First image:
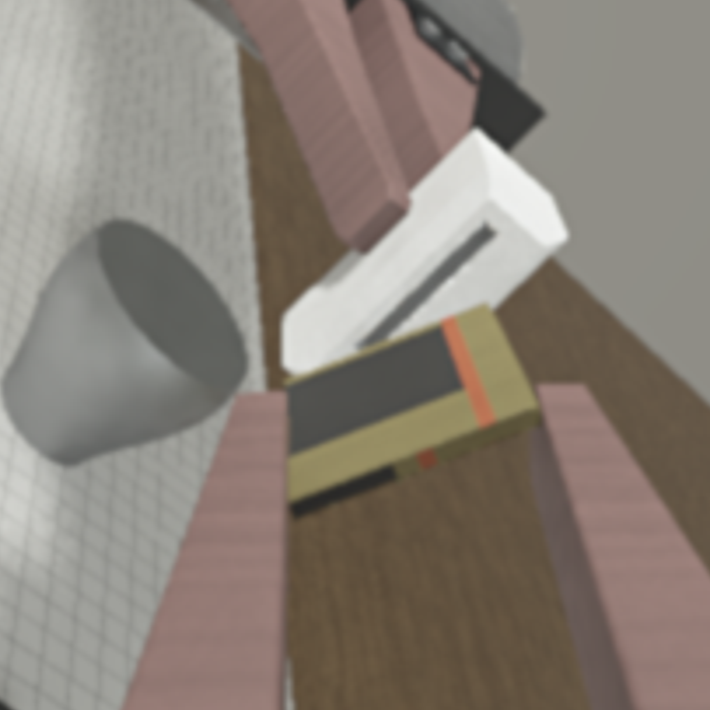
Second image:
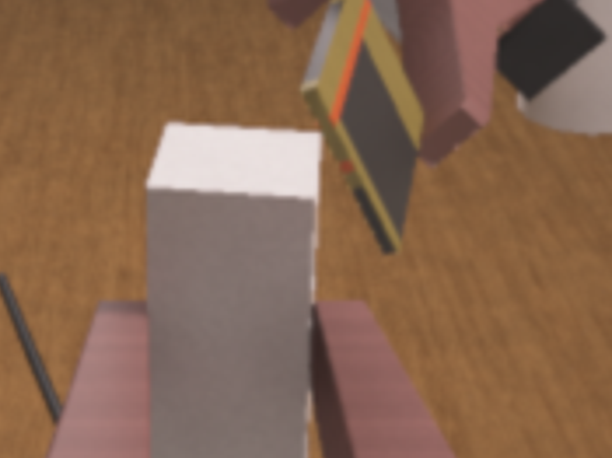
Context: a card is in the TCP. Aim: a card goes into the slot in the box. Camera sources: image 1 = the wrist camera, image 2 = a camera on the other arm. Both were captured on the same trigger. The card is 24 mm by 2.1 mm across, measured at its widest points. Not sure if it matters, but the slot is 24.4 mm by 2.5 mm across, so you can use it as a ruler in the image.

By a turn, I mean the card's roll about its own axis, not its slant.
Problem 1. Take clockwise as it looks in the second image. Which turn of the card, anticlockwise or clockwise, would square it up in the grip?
Anticlockwise
